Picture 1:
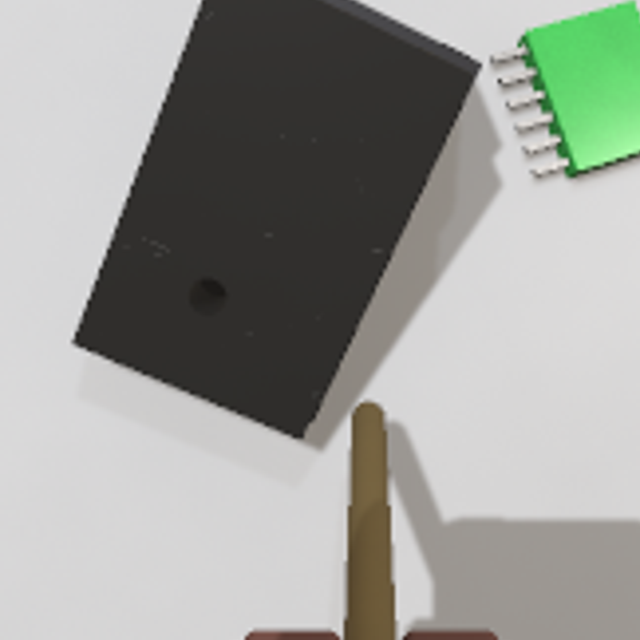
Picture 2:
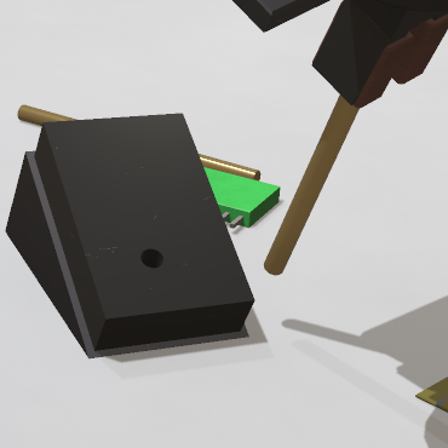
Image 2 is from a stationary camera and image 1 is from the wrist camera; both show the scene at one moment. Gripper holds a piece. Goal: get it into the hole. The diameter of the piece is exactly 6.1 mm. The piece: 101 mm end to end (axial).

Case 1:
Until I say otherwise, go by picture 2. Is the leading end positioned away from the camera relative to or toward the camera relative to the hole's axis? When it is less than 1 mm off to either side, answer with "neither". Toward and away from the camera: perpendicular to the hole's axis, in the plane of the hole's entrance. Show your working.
Picture 2: leading end at (273, 266), hole at (152, 258)
Picture 1: leading end at (368, 417), hole at (207, 297)
Let g be the gap along the axis, d the offset away from picture 2's camera, and s the offset to the right in picture 2
s ≈ 32.9 mm
In picture 2 it looks 9.9 mm out along the axis: 0.63 g + 0.78 d - 0.05 s = 9.9
In picture 1 it looks 4.3 mm out along the axis: 0.29 g - 0.83 d + 0.47 s = 4.3
Solving: g = 1.2 mm, d = 13.9 mm
=> away

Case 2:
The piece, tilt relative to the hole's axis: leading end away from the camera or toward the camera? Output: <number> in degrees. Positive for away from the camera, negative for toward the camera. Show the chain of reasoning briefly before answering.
If it were straight, the piece would be seen about 40° from end-on
It's seen about 41° from end-on
Its rear end leans 41 - 40 = 1° away from the camera, so its leading end points toward the camera
=> -1

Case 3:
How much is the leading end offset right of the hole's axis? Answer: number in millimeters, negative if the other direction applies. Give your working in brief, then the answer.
Leading end at (273, 266), hole at (152, 258)
Gap along the axis ≈ 1.2 mm
Pushed straight in, it lands at (272, 269)
Its miss has a component of 115.0 px right
Scale that way ≈ 3.5 px/mm
Offset = 115.0 / 3.5 = 32.9 mm
=> 32.9
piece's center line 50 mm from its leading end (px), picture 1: (369, 545)
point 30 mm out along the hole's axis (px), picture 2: (176, 192)
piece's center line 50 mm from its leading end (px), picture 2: (325, 154)
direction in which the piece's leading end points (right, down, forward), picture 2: [-0.28, 0.63, 0.72]
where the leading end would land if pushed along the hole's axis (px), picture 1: (368, 415)

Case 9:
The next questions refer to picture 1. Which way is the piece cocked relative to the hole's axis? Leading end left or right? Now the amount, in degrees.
0 deg
